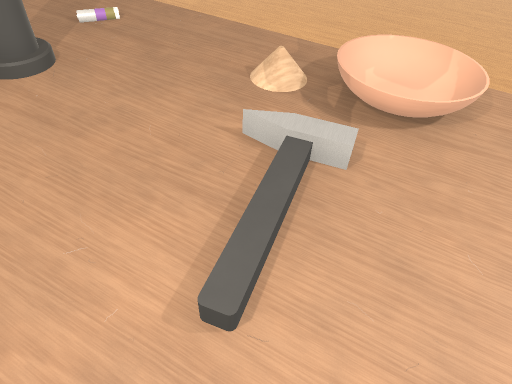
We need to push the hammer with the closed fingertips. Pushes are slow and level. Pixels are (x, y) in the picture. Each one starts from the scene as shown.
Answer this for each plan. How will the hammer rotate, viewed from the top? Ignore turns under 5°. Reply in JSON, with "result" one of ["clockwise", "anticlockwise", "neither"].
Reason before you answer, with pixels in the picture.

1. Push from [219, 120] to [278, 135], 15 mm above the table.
Center of mass: [303, 143]
Looking along the push, its line passes 3 mm left of the center of mass.
The fingertip meets that side 74° from head-on, so it slides along it, and the force ends up left of the center of mass.
That turns it clockwise.
Answer: {"result": "clockwise"}

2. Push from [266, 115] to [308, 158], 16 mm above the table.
Center of mass: [303, 143]
Looking along the push, its line passes 9 mm right of the center of mass.
Pushing on the right turns it counterclockwise.
Answer: {"result": "anticlockwise"}

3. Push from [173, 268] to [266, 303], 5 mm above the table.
Center of mass: [303, 143]
Looking along the push, its line passes 174 mm right of the center of mass.
Pushing on the right turns it counterclockwise.
Answer: {"result": "anticlockwise"}
